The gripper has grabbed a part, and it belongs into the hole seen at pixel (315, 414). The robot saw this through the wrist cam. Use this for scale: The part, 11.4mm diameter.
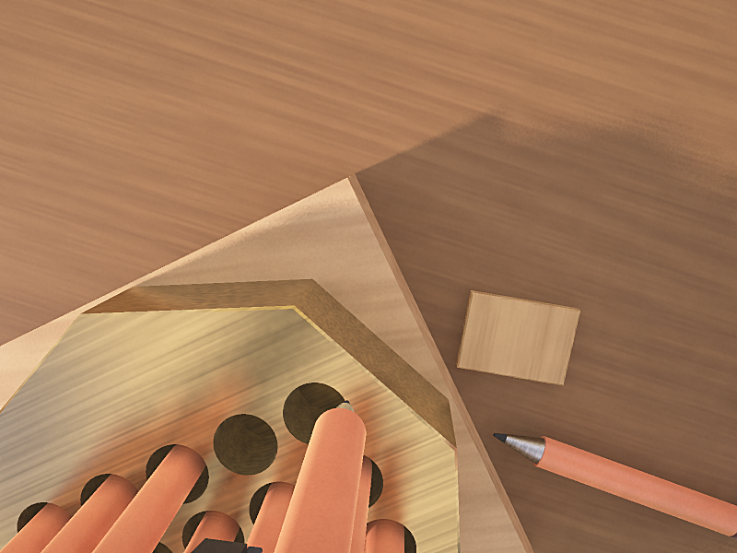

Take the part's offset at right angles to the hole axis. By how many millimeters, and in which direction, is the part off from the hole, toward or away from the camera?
14.1 mm toward the camera

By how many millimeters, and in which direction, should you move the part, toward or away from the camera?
14.1 mm away from the camera

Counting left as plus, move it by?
6.9 mm

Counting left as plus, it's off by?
-6.9 mm
